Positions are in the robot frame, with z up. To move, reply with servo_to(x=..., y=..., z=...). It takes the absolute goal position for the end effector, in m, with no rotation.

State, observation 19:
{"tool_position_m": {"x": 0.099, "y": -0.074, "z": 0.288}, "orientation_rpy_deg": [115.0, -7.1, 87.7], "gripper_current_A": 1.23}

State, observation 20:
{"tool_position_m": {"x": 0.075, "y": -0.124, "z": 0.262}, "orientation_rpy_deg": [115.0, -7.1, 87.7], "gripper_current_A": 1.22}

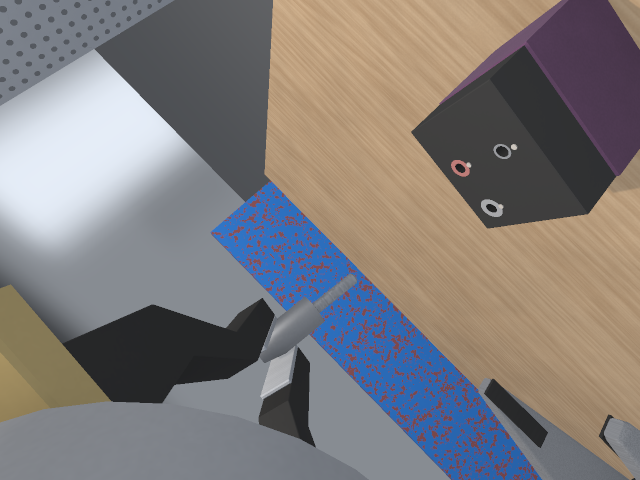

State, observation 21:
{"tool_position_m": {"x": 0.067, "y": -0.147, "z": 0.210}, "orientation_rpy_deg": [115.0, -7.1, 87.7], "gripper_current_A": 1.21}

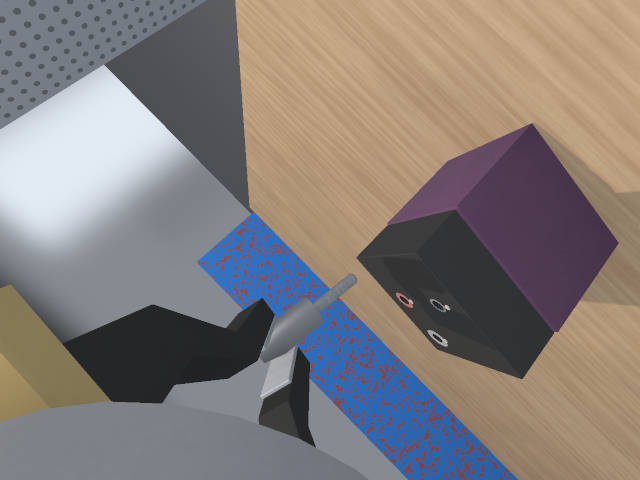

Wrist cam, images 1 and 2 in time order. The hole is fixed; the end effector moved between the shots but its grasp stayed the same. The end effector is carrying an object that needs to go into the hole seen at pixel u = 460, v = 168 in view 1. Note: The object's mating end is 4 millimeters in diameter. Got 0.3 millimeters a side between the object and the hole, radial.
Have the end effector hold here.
servo_to(x=0.067, y=-0.147, z=0.210)

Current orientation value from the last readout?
[115.0, -7.1, 87.7]
